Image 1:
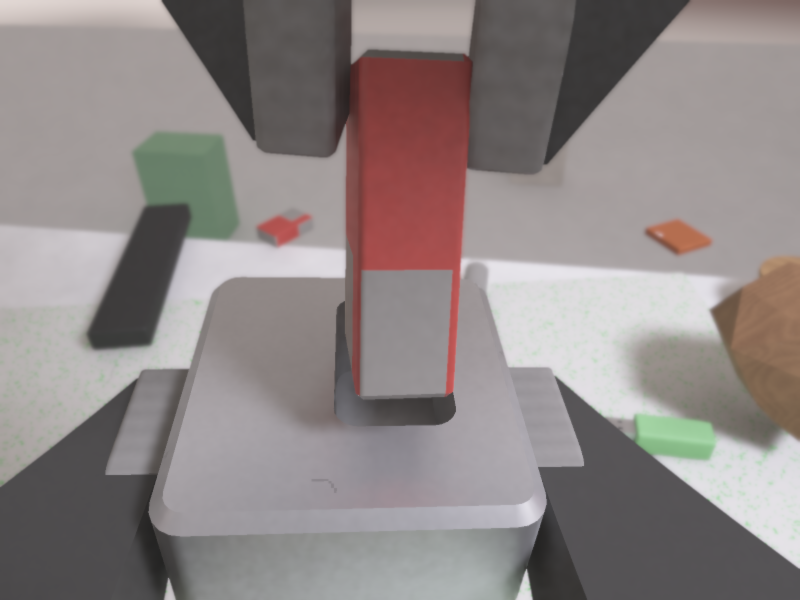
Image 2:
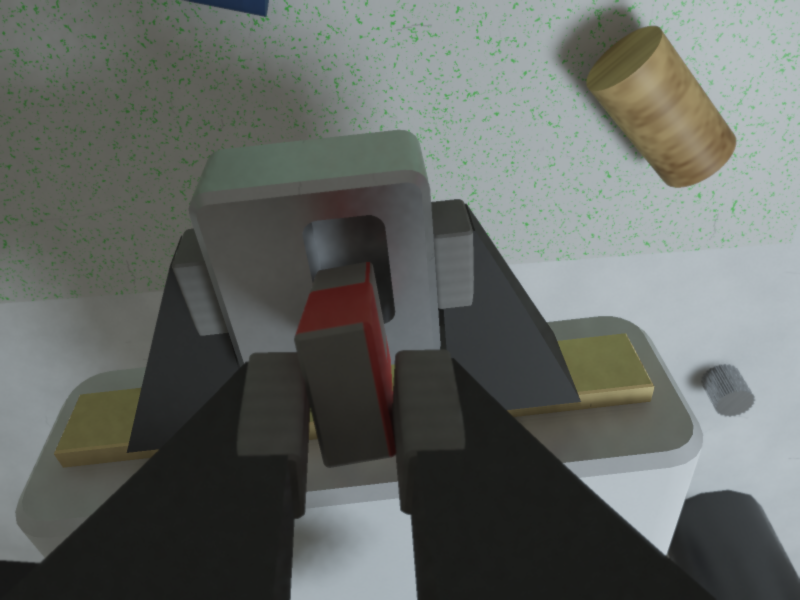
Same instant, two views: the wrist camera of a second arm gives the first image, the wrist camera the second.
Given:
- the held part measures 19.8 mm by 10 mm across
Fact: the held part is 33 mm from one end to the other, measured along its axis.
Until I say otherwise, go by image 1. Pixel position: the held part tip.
(393, 363)
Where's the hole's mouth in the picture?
(391, 354)
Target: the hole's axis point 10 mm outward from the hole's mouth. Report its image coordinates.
(394, 290)
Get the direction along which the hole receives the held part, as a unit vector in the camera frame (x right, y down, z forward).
[-0.05, 0.80, 0.60]
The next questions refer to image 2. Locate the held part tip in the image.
(354, 317)
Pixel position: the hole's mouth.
(351, 275)
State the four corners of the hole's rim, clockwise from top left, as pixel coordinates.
(299, 222), (383, 213), (396, 322), (322, 331)
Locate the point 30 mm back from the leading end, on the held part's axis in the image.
(347, 390)
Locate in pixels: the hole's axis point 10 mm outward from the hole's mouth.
(351, 310)
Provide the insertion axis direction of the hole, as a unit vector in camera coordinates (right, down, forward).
[-0.07, -0.61, 0.79]
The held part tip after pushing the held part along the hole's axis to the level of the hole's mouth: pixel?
(354, 303)
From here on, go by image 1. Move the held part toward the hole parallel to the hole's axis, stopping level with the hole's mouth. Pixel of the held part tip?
(391, 389)
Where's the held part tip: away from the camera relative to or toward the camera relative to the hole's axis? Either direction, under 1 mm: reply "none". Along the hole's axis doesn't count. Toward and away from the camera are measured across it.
Toward
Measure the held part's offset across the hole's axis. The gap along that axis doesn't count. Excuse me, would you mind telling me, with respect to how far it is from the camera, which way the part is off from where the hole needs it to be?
Too near the camera
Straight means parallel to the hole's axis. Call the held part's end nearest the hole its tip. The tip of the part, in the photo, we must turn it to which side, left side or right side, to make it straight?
left
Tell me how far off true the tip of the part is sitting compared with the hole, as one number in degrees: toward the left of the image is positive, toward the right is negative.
-2°
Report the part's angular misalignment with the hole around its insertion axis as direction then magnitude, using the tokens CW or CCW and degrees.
CCW 4
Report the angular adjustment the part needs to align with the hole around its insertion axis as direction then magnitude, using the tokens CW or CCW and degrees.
CW 4
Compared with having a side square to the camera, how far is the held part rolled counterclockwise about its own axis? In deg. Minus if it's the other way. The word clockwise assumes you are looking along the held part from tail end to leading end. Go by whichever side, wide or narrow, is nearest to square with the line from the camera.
8
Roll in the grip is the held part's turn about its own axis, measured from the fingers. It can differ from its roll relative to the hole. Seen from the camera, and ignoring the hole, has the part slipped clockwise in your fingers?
No
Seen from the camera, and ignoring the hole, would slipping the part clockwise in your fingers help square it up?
Yes
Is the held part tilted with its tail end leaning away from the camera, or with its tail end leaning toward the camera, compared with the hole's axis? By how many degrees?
Away, 20°
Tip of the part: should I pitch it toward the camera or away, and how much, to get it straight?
Away, 20°
